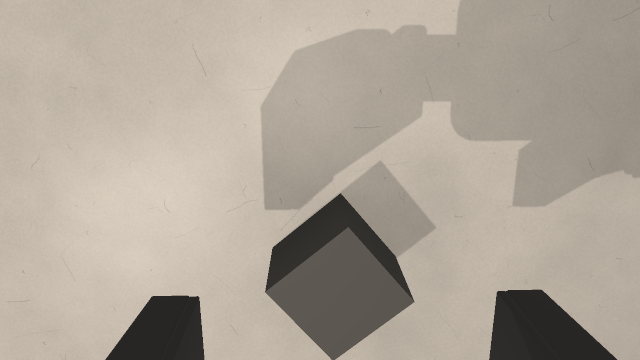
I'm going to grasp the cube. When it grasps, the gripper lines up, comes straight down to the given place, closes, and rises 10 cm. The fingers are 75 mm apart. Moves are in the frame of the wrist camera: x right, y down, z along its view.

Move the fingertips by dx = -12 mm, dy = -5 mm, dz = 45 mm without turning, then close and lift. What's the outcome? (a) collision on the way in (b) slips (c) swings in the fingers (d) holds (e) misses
d
